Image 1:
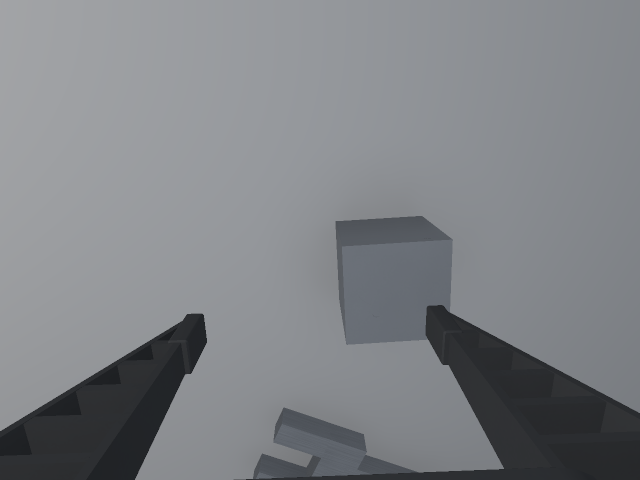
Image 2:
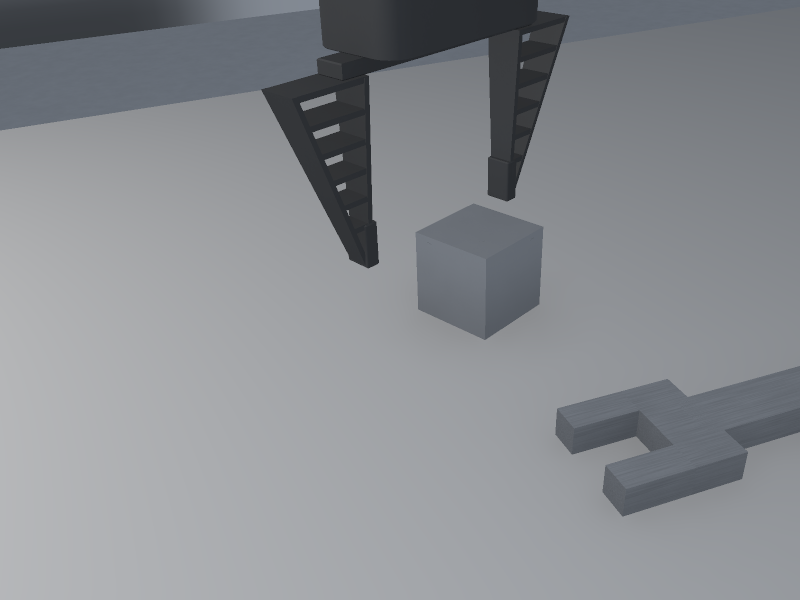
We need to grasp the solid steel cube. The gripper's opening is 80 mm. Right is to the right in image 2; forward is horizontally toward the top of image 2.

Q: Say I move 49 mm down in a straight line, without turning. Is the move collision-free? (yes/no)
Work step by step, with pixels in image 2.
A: Path of the gripper's tip: [437, 226] to [439, 322]
Height above the table: 57 mm to 8 mm
After 15 mm, a finger hits the solid steel cube at [494, 220].
Answer: no
